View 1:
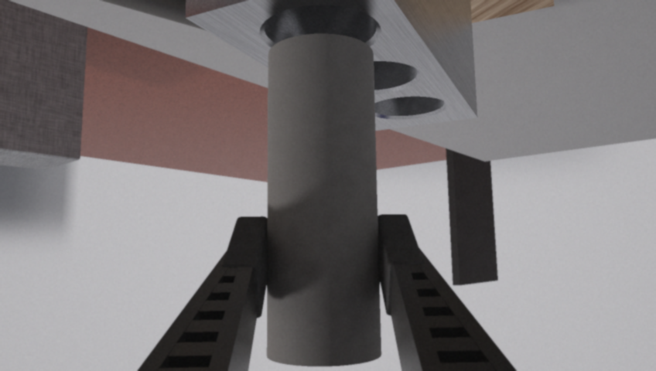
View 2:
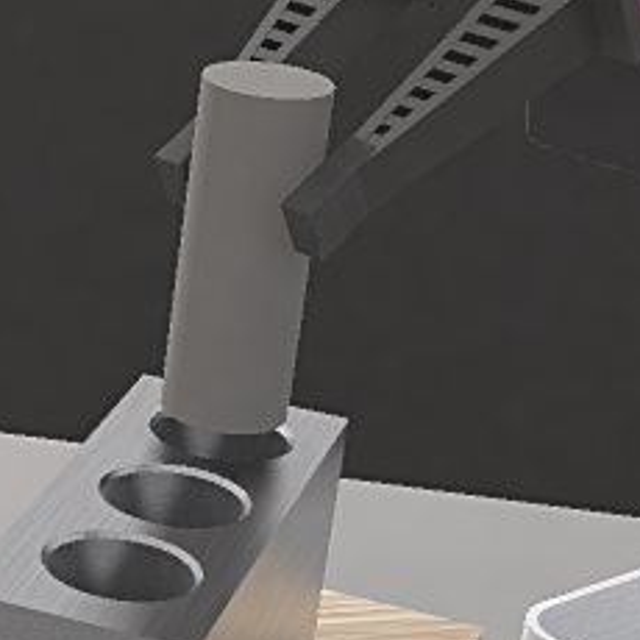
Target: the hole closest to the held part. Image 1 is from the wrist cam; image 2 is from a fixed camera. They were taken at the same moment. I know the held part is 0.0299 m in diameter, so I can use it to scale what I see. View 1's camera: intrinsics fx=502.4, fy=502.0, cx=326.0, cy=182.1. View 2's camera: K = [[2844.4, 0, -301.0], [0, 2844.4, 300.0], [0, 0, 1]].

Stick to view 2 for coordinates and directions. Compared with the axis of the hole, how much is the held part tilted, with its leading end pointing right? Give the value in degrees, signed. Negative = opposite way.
0.1
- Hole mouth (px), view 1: (320,34)
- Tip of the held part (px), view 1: (320,56)
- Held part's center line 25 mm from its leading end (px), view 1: (321,142)
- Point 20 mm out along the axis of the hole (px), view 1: (321,102)
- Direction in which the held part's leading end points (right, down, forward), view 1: [-0.01, -0.99, 0.14]
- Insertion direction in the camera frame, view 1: [-0.01, -0.99, 0.14]
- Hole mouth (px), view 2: (221,432)
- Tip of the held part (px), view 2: (223,409)
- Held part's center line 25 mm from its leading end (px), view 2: (236,311)
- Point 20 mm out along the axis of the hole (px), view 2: (232,355)
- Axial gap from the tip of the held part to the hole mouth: 6.2 mm
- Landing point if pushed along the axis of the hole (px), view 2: (220,433)
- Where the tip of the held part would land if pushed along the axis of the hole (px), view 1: (320,35)
